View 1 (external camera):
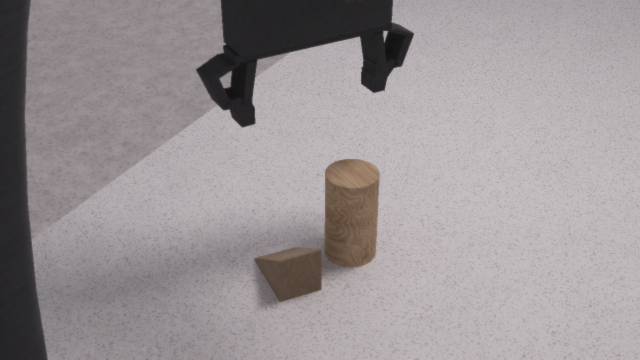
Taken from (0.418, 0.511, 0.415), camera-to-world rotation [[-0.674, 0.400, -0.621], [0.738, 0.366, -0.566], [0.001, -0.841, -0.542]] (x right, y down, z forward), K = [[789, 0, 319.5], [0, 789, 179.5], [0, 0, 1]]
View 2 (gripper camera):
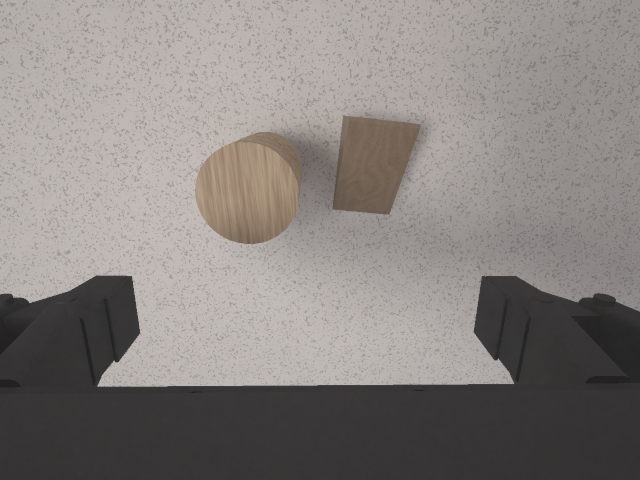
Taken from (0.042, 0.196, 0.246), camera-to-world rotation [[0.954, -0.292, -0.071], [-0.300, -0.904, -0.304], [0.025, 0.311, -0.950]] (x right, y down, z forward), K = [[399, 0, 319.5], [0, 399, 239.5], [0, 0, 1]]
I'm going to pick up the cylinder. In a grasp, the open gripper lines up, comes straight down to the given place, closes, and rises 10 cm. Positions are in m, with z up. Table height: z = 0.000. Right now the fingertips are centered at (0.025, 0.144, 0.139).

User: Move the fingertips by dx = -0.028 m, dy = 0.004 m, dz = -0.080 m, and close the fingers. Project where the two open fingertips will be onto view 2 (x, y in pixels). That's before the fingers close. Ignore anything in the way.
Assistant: (148, 238) and (357, 239)

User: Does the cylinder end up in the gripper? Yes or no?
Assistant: No
